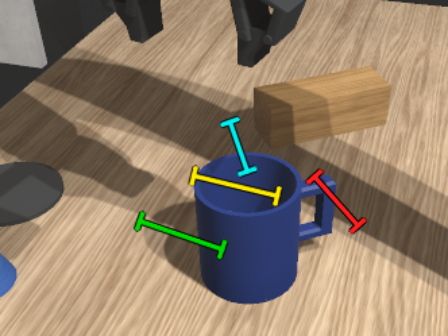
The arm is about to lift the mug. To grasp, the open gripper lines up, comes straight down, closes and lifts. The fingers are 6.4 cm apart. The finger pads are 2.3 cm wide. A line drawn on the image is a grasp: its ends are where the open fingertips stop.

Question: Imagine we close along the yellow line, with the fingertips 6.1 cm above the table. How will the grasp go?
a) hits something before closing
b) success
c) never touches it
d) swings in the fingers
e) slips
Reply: a
